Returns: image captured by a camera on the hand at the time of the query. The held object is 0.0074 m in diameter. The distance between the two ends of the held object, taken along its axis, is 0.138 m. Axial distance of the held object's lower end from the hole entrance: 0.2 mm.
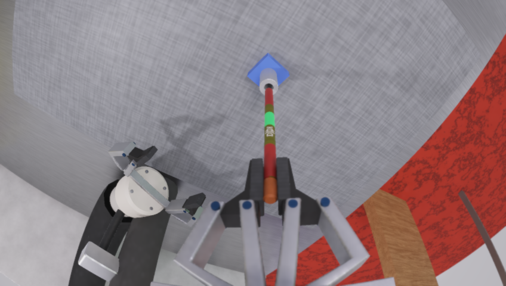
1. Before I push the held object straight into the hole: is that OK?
Yes. It's lined up and straight, so guide it straight in.
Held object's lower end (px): (268, 87)
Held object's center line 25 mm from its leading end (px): (269, 98)
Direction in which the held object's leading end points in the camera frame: [0.05, -0.59, 0.80]
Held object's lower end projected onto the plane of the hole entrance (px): (268, 87)
